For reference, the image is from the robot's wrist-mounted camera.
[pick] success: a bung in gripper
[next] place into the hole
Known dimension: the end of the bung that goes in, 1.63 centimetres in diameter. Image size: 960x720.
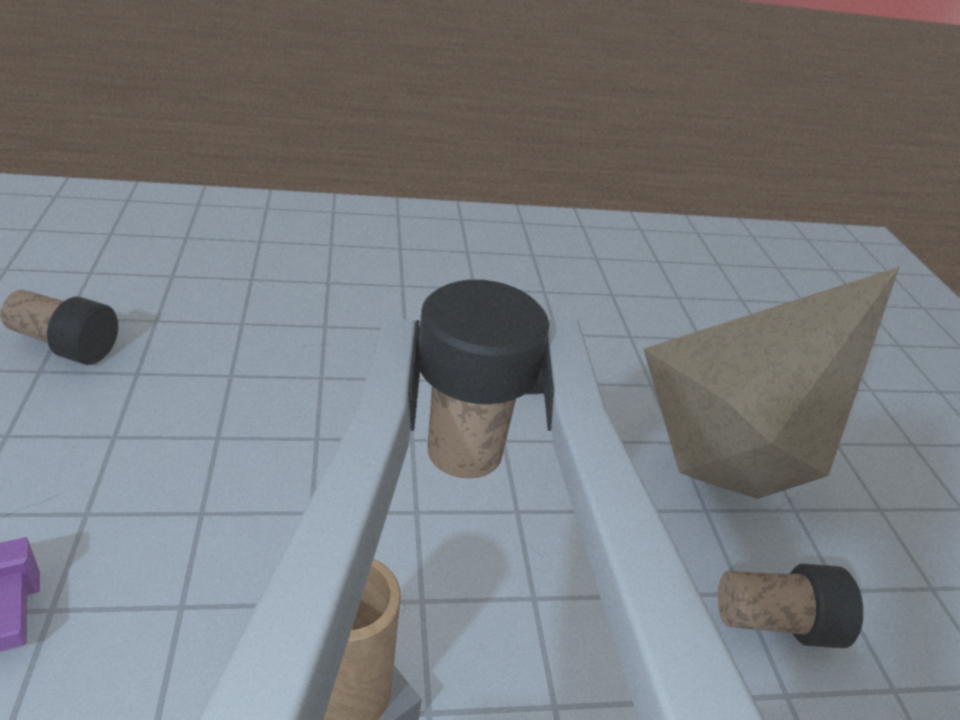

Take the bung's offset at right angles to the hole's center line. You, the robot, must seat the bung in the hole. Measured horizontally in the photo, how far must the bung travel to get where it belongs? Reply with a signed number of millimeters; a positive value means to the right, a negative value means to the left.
-20.7 mm

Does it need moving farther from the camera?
No.
